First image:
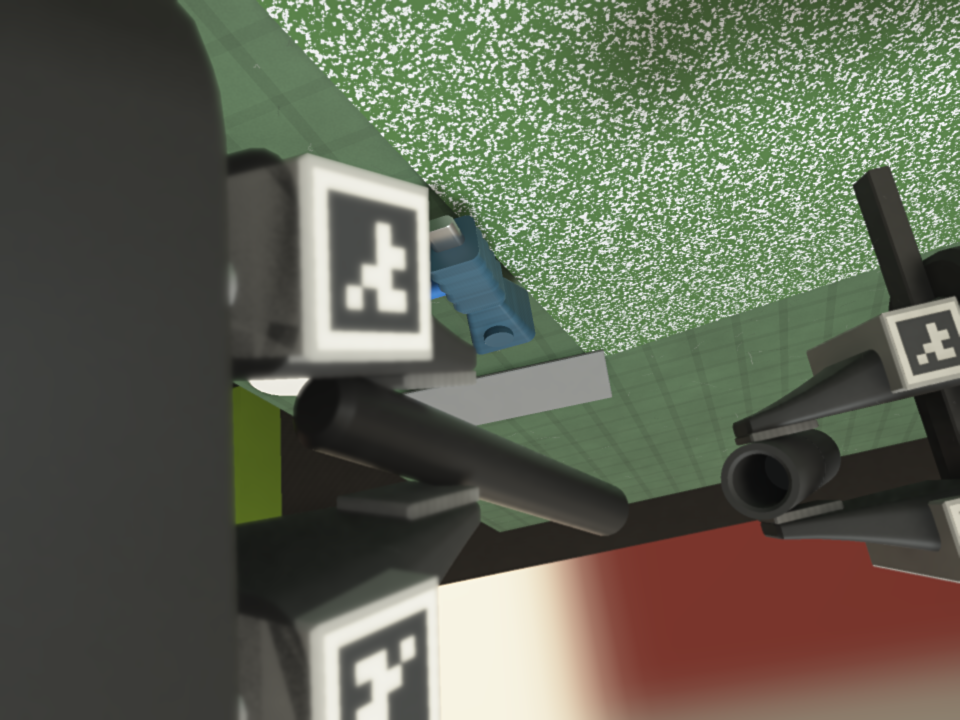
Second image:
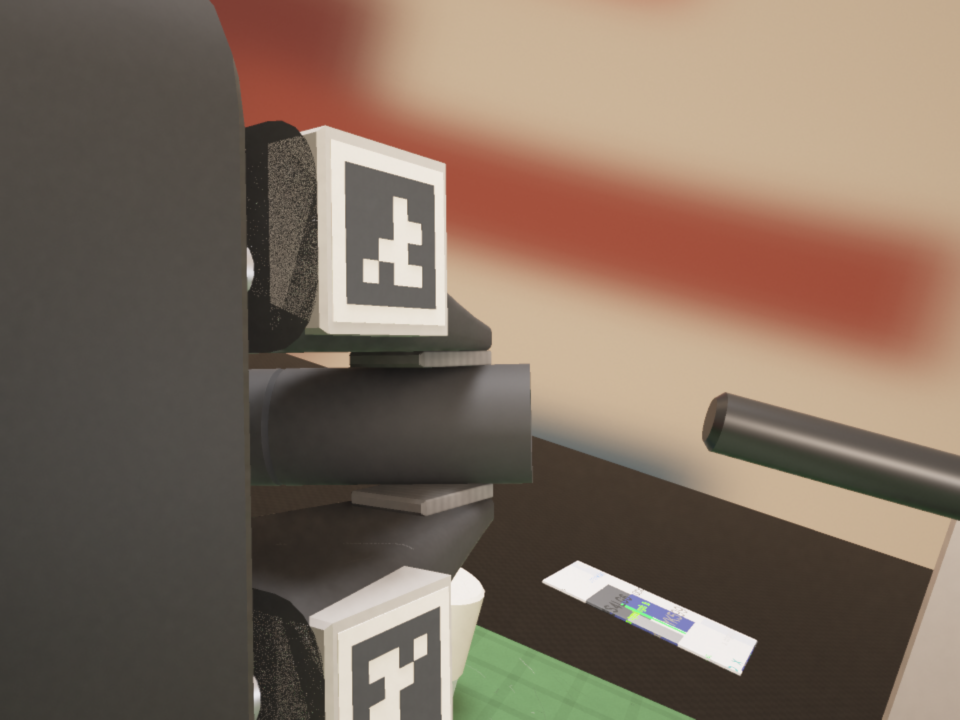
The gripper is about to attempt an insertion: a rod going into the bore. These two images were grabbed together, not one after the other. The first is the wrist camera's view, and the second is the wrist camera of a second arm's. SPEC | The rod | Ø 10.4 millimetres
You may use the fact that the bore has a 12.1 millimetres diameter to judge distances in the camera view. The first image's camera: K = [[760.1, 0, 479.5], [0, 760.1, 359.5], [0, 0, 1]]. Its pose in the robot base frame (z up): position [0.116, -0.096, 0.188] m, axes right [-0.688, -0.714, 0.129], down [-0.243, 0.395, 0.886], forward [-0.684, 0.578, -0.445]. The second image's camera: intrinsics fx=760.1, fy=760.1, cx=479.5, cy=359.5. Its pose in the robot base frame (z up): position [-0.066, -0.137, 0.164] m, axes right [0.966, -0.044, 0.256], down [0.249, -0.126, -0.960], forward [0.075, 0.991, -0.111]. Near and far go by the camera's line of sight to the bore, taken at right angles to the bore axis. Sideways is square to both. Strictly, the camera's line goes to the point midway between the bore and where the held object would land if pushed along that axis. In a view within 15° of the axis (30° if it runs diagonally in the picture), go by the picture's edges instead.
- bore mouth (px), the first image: [759, 481]
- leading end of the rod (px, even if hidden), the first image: [607, 510]
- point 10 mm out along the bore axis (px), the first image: [748, 486]
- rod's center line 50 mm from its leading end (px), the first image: [470, 460]
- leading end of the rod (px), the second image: [709, 419]
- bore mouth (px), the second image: [531, 422]
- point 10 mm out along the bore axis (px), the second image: [602, 421]
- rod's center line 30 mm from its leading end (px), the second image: [888, 468]
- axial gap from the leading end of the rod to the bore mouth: 0.030 m
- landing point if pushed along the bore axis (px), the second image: [532, 422]
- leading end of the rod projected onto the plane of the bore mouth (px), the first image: [657, 492]

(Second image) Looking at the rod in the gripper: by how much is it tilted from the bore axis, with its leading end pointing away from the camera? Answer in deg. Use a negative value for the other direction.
1

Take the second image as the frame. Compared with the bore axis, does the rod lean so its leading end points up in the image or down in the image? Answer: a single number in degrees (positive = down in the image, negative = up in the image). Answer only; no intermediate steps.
-17

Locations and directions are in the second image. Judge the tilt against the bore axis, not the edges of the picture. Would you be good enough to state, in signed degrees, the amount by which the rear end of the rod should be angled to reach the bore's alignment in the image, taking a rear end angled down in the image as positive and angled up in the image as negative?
-17°

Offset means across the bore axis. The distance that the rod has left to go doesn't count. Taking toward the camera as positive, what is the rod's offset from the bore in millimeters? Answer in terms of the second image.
-24 mm

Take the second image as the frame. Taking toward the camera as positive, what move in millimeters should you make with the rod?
24 mm
